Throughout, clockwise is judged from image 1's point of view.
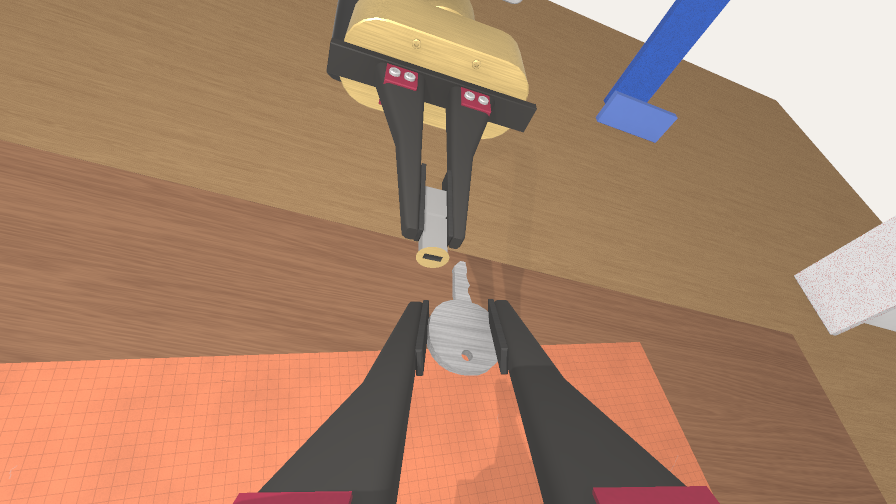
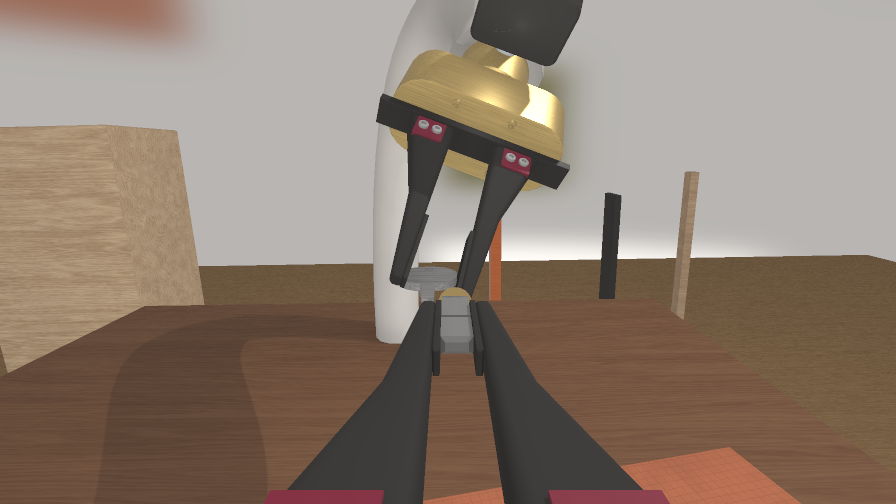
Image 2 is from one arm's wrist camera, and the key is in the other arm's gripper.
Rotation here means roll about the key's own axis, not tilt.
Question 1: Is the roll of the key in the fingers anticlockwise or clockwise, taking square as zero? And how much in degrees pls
20° clockwise
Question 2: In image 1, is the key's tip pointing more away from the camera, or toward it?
away
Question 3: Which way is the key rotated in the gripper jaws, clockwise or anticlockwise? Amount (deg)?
20° clockwise
